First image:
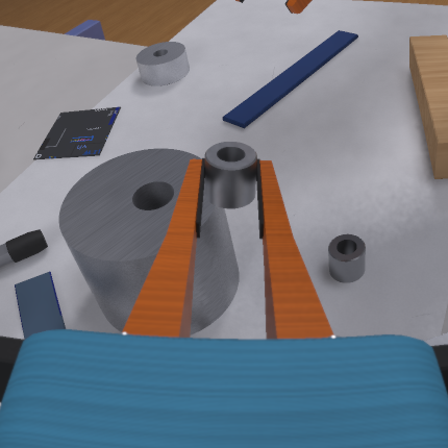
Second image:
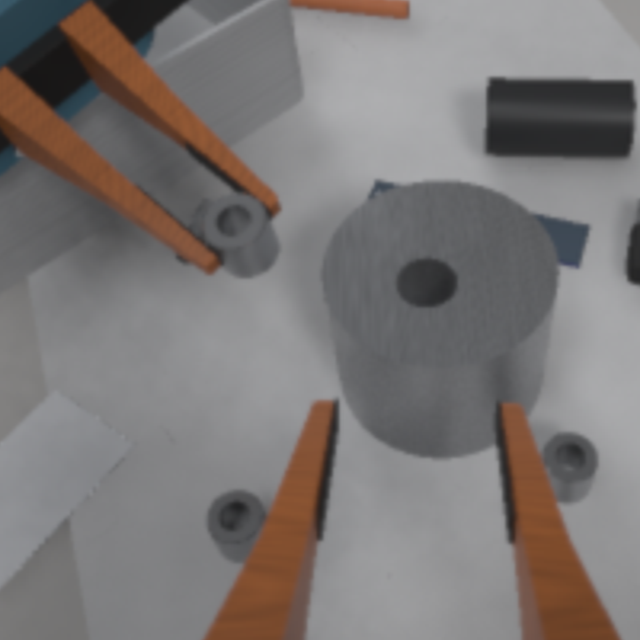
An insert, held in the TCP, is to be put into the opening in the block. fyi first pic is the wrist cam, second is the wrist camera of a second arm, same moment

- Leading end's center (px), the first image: (230, 193)
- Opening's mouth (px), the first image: (153, 195)
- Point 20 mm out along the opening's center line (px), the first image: (139, 153)
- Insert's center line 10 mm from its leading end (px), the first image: (230, 166)
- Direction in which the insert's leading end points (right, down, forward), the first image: [-0.01, 0.90, 0.44]
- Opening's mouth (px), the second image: (426, 282)
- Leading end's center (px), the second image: (248, 250)
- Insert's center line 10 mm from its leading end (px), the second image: (238, 229)
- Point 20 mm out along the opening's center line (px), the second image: (425, 233)
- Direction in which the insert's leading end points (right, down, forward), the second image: [0.08, 0.44, 0.89]
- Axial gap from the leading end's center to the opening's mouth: 21.1 mm
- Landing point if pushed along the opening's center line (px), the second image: (262, 301)
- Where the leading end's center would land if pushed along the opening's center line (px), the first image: (240, 240)

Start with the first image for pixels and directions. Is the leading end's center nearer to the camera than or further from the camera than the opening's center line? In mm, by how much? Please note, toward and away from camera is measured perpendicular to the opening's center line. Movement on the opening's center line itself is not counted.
Nearer, 34.9 mm

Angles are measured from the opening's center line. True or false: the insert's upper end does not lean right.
false

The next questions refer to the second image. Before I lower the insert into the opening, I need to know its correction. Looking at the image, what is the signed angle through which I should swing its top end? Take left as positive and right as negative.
-5°

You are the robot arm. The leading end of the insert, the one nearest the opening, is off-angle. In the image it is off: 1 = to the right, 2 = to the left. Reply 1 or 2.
1
